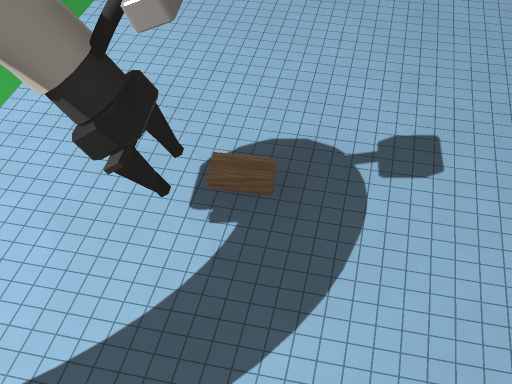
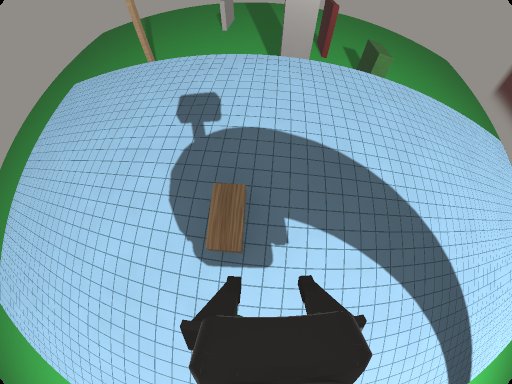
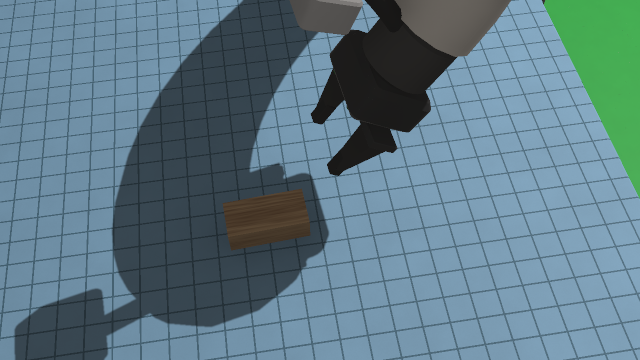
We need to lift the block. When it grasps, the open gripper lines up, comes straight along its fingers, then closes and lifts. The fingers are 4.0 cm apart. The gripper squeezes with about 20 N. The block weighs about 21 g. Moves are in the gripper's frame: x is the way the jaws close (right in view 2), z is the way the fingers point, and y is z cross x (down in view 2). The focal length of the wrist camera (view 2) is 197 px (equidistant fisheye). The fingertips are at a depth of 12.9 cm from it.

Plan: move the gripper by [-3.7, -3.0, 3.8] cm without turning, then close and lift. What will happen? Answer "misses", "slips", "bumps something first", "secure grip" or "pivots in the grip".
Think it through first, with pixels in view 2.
Open fingertips: [200, 221] and [247, 222]
Their height above the table: 2.5 cm
Way in: clear.
Between the pads: nothing. They close 0.4 cm short of it.
Answer: misses

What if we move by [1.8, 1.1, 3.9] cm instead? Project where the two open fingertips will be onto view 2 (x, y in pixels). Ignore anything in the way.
[264, 264] and [307, 263]

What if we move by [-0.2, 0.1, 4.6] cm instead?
[242, 251] and [286, 251]

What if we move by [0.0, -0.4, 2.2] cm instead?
[243, 260] and [293, 259]

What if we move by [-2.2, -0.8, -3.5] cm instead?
[197, 304] and [270, 307]

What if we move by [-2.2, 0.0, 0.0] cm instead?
[210, 279] and [266, 281]

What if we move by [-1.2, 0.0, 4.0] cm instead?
[230, 253] and [276, 253]

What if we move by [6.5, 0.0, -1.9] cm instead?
[339, 294] and [386, 285]
